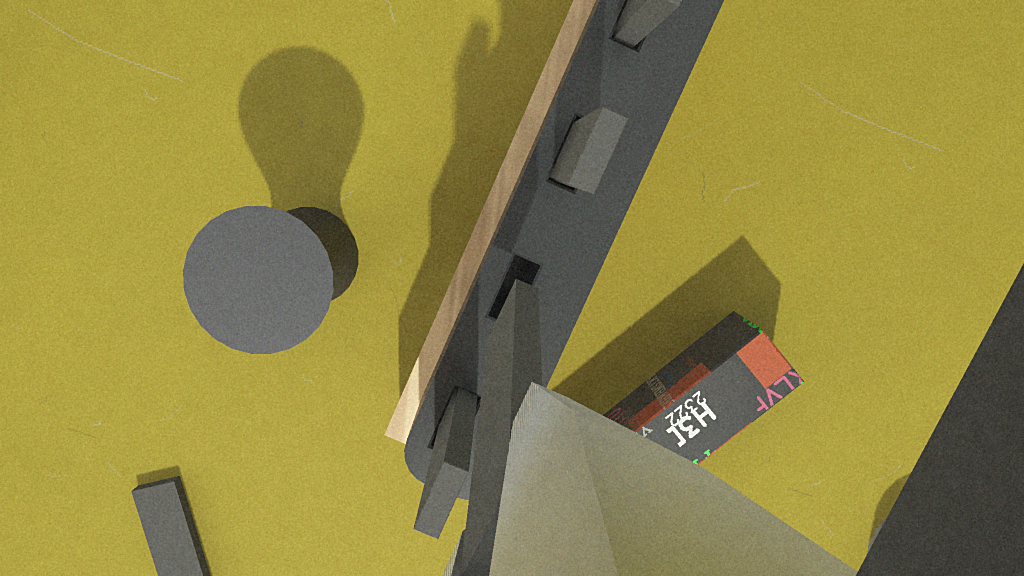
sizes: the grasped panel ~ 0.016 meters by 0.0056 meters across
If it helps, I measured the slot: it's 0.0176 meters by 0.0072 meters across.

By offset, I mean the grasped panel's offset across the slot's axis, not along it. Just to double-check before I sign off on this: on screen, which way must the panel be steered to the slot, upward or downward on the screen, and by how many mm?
Upward, 1 mm

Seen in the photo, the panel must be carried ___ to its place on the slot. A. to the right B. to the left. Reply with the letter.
A

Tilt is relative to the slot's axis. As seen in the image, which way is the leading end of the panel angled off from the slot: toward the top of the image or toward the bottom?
top

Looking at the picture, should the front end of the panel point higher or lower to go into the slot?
lower
